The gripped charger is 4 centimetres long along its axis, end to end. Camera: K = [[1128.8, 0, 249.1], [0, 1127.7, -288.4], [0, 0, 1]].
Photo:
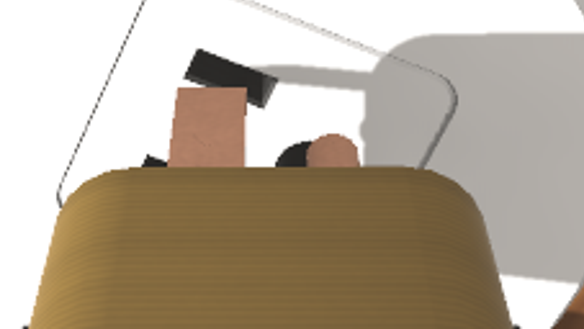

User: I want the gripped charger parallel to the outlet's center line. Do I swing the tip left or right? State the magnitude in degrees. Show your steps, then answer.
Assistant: Tip at [268, 152]
20 mm back along its center line: [270, 321]
If it were straight, that would be at [270, 321]
The difference has a component of 0.0 px right
At about 13.27 px/mm, that's 0.0 / 13.27 = 0.0 mm
Its tail end leans asin(0.0 / 20) = 0° that way
Answer: 0 degrees
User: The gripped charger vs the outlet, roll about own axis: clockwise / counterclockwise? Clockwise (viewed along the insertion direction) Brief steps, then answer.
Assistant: Across its tip, its midline runs from [180, 152] to [357, 152]
Matched to the outlet, that would run from [186, 121] to [349, 183]
So it's rolled about 24° counterclockwise
Answer: counterclockwise
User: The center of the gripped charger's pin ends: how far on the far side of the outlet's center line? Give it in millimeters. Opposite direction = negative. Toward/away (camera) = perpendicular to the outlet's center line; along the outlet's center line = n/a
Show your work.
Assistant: Tip at [268, 152], outlet at [254, 150]
Gap along the axis ≈ 4.2 mm
Pushed straight in, it lands at [268, 125]
Its miss has a component of 25.5 px towards the camera
Scale that way ≈ 9.0 px/mm
Offset = 25.5 / 9.0 = 2.8 mm
Answer: -2.8
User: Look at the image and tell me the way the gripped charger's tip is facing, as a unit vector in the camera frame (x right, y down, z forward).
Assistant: [0.01, -0.26, 0.97]
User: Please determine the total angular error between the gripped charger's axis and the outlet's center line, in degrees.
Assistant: 0 degrees
